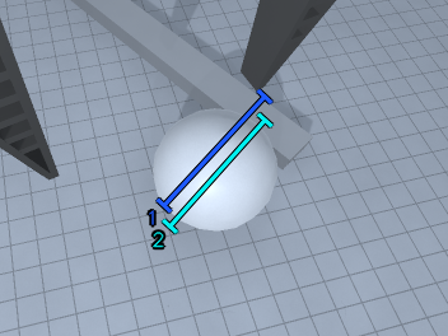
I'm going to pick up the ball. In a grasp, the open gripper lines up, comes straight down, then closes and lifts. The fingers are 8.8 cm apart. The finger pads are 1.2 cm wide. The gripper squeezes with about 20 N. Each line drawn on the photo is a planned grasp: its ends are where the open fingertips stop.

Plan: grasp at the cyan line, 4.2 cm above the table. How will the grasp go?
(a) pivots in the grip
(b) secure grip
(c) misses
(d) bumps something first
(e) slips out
b
